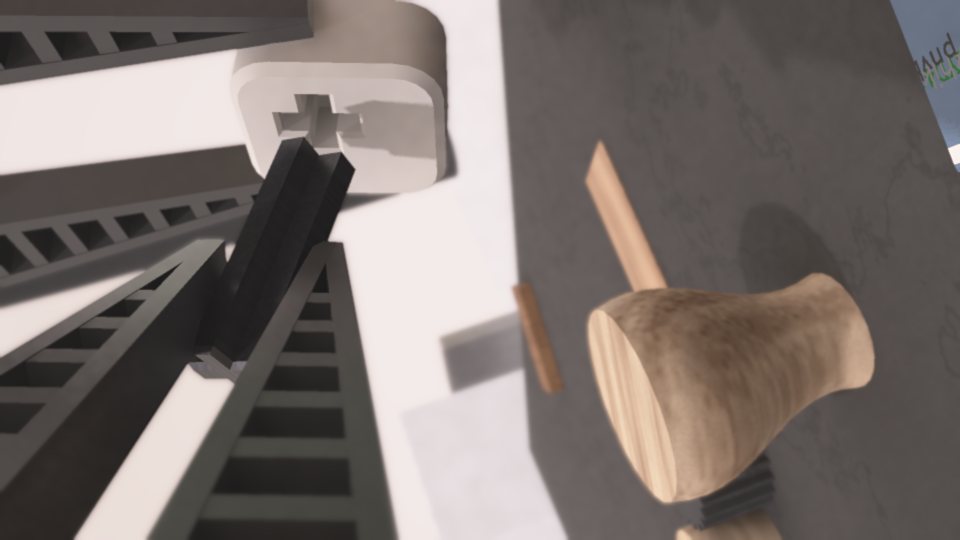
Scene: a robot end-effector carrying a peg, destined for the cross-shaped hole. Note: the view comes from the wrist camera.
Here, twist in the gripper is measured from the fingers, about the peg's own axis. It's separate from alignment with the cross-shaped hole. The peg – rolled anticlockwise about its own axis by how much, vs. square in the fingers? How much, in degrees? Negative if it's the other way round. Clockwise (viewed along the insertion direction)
26

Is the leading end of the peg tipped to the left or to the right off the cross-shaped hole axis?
right

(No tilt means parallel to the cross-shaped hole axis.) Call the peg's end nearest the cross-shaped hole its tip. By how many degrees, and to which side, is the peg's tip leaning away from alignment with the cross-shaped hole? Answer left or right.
12 degrees, right

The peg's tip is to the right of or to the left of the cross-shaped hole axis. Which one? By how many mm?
right, 0.4 mm

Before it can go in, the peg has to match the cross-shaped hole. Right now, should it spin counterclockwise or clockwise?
clockwise

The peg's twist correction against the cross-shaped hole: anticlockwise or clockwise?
The twist correction is clockwise.

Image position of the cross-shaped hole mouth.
[320, 125]

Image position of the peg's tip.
[317, 161]

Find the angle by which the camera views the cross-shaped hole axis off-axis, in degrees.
50°

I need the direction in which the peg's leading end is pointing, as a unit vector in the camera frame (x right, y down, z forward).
[0.22, -0.83, 0.52]

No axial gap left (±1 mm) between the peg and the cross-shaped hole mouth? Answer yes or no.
no

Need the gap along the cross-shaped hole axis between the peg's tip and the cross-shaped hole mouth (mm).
7.8 mm

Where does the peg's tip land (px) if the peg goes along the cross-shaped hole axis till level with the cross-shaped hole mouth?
[322, 124]

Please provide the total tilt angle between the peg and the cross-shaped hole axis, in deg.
12°
